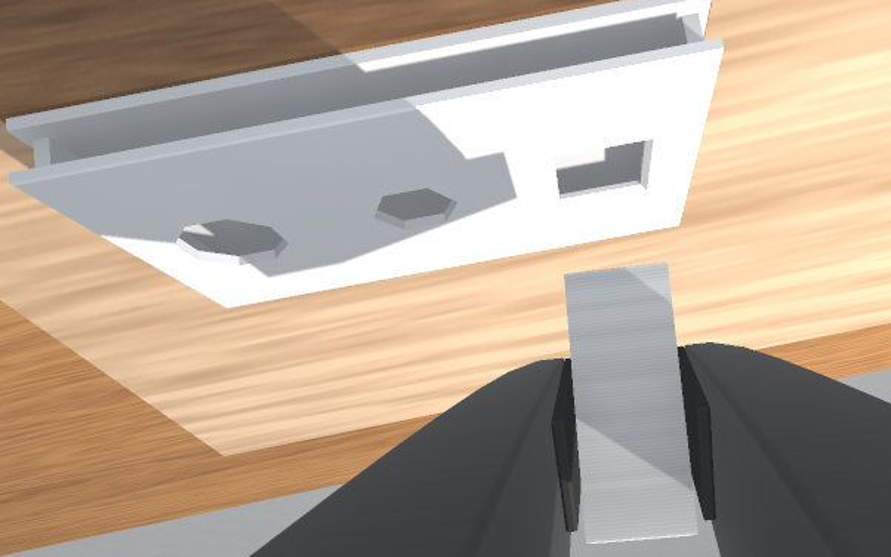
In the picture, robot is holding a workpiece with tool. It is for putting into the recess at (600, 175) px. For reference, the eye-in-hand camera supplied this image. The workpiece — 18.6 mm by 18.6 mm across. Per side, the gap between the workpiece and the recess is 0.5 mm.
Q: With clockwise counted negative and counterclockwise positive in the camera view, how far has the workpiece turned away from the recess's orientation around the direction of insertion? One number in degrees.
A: +3°
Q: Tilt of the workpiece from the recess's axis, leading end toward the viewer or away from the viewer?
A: away
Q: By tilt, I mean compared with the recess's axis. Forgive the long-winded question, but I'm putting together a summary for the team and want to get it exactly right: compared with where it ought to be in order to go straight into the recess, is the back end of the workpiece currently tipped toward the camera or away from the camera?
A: Toward
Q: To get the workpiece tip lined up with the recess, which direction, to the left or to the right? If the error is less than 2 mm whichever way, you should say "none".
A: none
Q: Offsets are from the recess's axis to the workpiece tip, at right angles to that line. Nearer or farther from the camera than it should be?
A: nearer
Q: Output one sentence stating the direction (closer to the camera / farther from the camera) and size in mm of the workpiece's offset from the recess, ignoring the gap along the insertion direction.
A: The workpiece is 17.6 mm closer to the camera.
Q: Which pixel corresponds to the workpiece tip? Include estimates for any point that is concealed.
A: (617, 287)
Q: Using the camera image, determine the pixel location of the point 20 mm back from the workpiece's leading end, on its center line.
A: (627, 388)
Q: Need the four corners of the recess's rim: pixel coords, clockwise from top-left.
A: (554, 160), (646, 143), (641, 189), (560, 204)
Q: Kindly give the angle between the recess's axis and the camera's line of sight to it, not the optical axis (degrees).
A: 62
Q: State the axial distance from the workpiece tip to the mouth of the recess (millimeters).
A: 32.3
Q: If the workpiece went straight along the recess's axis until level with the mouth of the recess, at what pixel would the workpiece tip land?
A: (588, 133)
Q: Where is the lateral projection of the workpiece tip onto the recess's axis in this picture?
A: (626, 313)
